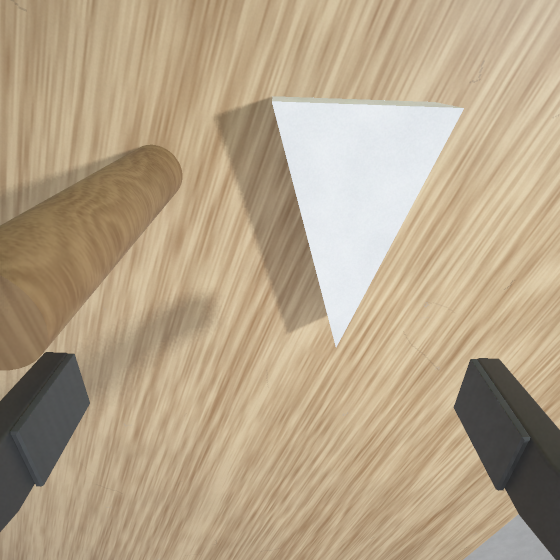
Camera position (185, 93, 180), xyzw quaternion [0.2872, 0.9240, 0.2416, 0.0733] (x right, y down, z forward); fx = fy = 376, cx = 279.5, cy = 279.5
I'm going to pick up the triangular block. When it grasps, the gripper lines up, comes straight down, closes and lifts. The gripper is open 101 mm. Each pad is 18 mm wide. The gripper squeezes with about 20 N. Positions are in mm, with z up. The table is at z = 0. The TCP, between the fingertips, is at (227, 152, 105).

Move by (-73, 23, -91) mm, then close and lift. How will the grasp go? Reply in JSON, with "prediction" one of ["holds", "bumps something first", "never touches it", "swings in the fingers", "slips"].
{"prediction": "bumps something first"}

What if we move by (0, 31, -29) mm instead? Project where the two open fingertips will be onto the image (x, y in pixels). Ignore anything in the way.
(185, 373) and (458, 377)

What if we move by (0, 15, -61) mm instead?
(176, 298) and (414, 301)
